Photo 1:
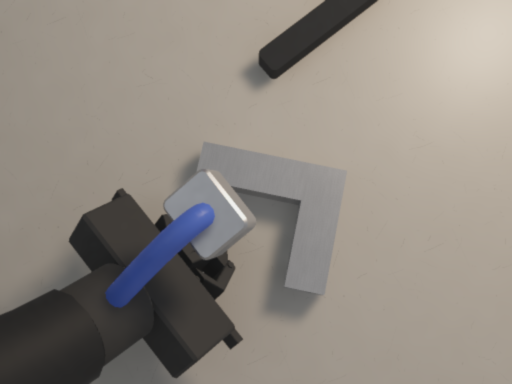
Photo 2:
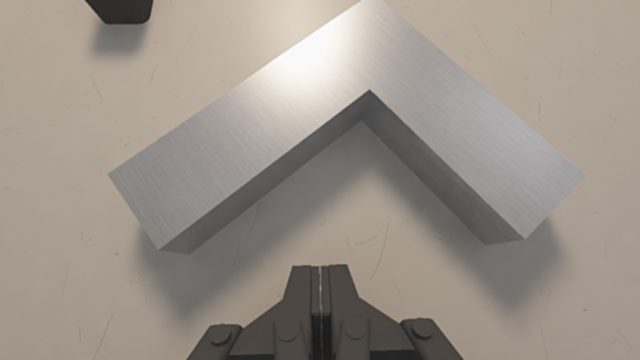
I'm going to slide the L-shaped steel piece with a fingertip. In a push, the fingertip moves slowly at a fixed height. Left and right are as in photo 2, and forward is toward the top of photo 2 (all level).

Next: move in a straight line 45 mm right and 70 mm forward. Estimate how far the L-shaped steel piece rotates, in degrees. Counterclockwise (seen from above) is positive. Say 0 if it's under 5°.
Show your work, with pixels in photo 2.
The push goes from (320, 289) to (439, 91).
In photo 2, it goes mostly up.
The center of mass is at (347, 128).
The push's line passes right of the center of mass.
Pushing up, right of the center of mass, turns it counterclockwise.
Answer: 29
